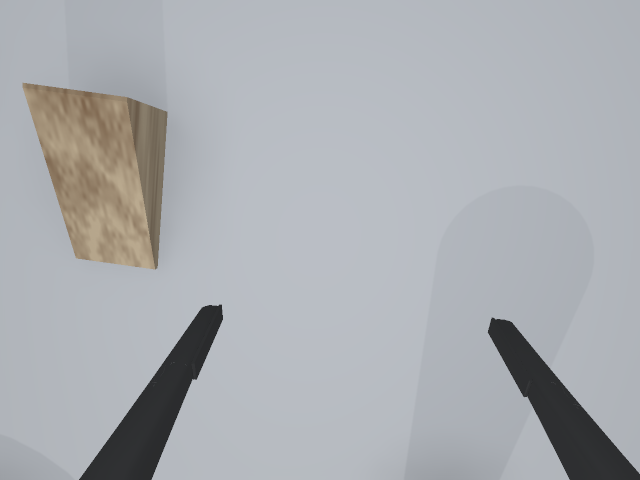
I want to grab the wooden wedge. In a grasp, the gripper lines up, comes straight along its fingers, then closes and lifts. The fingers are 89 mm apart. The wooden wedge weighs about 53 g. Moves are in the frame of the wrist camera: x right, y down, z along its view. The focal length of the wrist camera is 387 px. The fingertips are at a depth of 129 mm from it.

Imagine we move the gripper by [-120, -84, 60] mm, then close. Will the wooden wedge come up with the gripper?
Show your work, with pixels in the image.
Open fingertips: [9, 117] and [189, 124]
Their height above the table: 18 mm
Way in: clear.
The fingers overlap it by 19 mm from their tips.
Width at the pads: 45 mm
Once gripped, the pads press on it head-on.
Weight: about 53 g
Center of mass: [108, 163]
The pads can hold that.
Answer: Yes.
